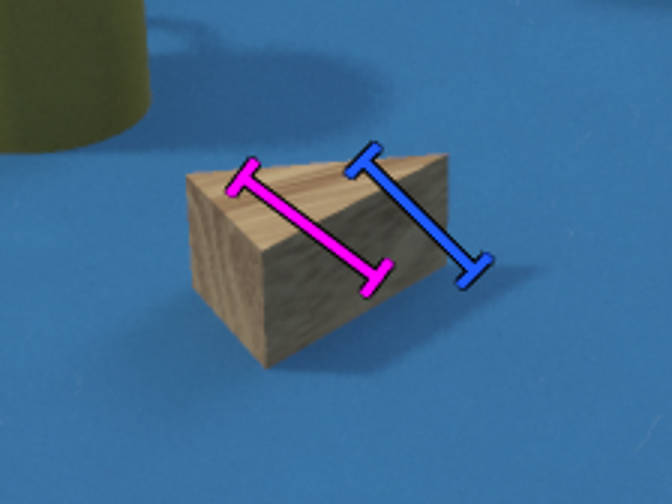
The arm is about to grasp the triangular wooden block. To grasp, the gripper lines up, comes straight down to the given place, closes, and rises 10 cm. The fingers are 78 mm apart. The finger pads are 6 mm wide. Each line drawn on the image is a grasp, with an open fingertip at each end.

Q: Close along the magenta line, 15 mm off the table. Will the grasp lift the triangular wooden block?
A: Yes
